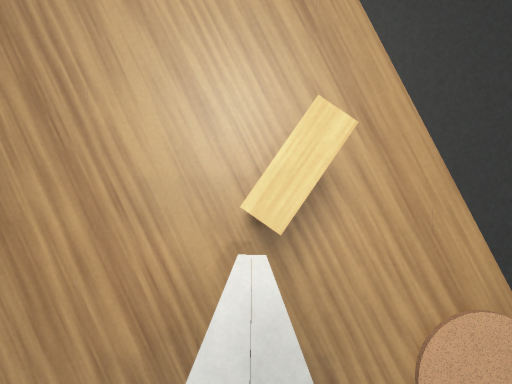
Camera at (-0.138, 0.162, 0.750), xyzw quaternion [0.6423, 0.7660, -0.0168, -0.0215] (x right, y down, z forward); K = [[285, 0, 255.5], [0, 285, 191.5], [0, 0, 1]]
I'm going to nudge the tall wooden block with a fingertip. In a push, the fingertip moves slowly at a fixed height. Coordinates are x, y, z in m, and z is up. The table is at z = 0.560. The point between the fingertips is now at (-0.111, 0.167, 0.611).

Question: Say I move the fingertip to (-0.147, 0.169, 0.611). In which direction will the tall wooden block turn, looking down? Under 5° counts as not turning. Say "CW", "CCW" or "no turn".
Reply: CW

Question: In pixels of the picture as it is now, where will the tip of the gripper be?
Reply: (270, 191)

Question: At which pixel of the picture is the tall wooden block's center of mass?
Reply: (289, 173)
